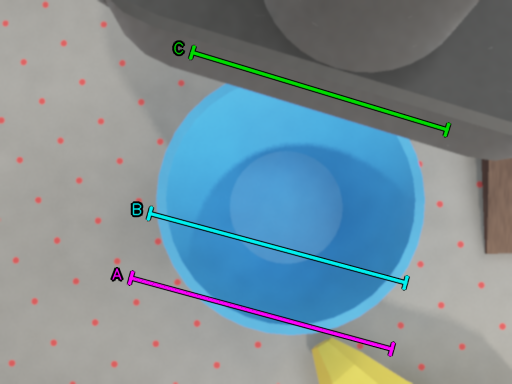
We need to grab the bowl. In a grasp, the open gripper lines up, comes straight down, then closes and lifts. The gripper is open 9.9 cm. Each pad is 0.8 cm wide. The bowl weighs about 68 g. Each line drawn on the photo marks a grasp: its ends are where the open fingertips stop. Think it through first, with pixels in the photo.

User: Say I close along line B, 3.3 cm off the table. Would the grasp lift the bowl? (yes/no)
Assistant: Open fingertips: [149, 213] and [405, 282]
Way in: clear.
The fingers overlap it by 1.0 cm from their tips.
Width at the pads: 9.1 cm
Once gripped, the pads press on it about 20° from head-on.
Weight: about 68 g
Center of mass: [287, 204], 1.8 cm horizontally from the middle of where it's gripped
The pads can hold that.
Answer: yes
